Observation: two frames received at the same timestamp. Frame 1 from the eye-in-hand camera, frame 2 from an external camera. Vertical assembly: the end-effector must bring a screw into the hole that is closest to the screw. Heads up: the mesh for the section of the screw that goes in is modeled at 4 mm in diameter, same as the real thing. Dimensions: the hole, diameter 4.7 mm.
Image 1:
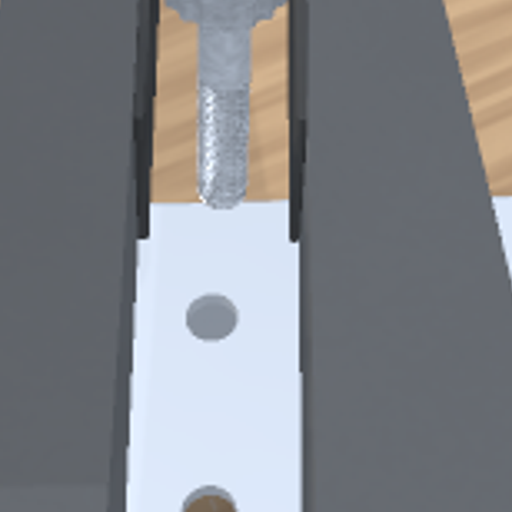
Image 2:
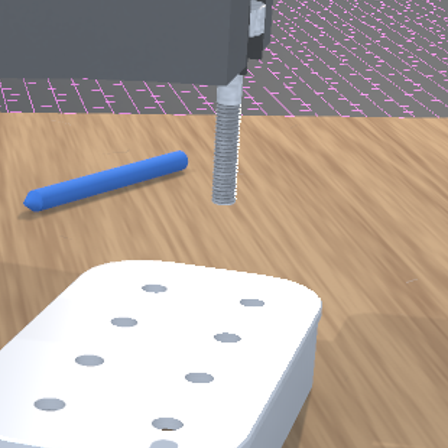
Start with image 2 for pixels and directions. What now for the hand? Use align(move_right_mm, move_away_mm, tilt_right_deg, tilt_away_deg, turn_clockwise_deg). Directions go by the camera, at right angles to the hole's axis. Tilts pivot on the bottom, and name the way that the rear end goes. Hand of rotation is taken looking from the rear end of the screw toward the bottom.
align(2.1, 1.7, 1, 3, 0)
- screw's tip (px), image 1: (222, 190)
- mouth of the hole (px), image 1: (211, 317)
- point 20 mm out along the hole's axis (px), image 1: (199, 198)
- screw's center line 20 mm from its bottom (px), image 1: (224, 43)
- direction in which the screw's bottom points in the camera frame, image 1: [-0.02, 0.67, 0.74]
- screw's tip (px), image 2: (223, 201)
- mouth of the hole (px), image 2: (227, 337)
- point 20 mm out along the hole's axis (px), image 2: (235, 223)
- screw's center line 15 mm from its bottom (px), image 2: (228, 111)
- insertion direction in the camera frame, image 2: [-0.06, 0.94, 0.34]
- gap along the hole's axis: 24.0 mm
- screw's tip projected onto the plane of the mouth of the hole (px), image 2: (214, 340)
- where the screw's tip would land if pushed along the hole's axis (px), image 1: (235, 334)

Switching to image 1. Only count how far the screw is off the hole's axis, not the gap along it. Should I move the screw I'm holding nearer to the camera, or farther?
I should move it farther.
